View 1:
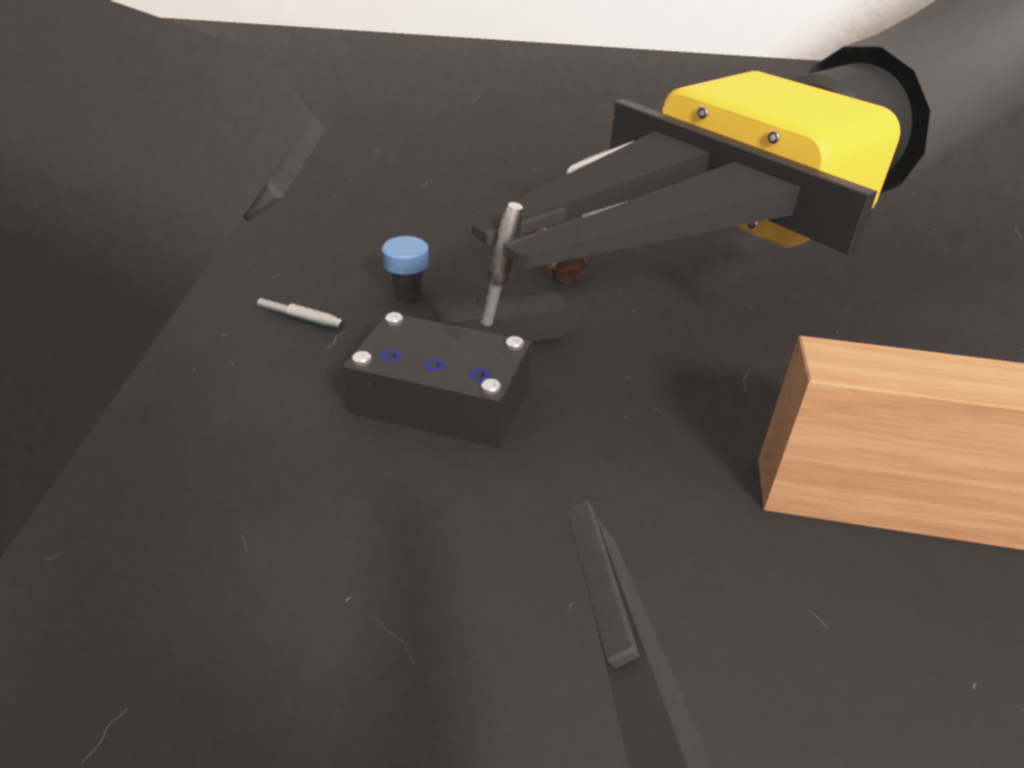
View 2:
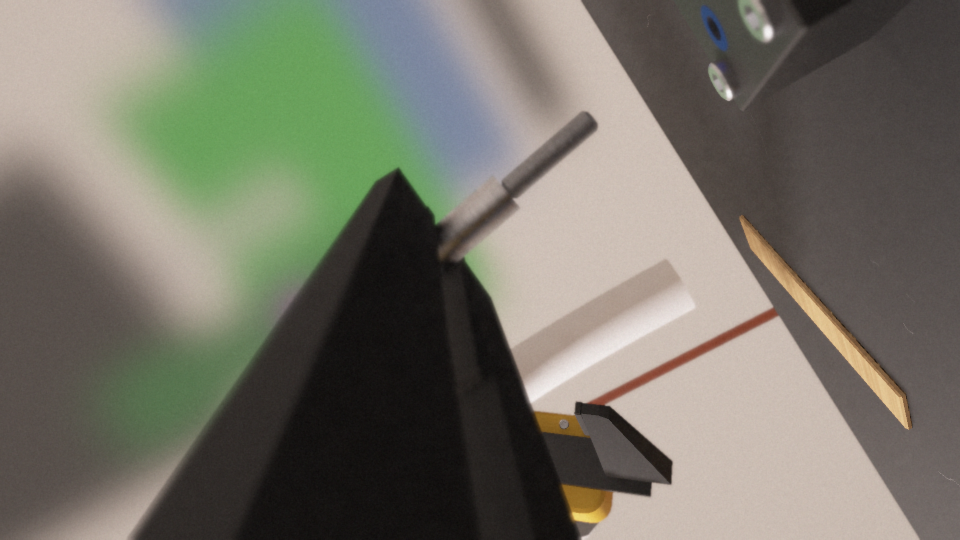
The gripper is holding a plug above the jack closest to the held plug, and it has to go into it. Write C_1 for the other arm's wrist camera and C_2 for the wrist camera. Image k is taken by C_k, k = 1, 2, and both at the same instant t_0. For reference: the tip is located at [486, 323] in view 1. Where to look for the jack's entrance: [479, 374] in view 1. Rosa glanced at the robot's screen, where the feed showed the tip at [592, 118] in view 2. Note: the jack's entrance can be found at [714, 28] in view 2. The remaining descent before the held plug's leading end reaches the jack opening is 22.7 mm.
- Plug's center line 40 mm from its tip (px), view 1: [511, 221]
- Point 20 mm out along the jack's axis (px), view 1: [479, 329]
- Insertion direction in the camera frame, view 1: [-0.03, 0.79, 0.61]
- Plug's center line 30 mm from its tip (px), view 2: [451, 239]
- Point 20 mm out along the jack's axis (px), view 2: [600, 96]
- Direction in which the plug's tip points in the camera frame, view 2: [0.76, -0.64, -0.11]
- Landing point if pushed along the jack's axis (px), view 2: [722, 40]
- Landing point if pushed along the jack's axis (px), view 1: [485, 375]

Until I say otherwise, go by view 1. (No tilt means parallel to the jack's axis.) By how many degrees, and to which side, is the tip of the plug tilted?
11.1° to the left

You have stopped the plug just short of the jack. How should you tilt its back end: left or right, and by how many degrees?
Left, 11.1°

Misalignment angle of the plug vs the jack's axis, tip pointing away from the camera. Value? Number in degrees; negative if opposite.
0.9

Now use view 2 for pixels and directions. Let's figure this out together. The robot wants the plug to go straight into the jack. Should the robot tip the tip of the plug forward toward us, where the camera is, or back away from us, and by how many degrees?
Forward toward us, 5.1 degrees.

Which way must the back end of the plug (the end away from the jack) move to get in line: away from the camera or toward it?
Away from the camera
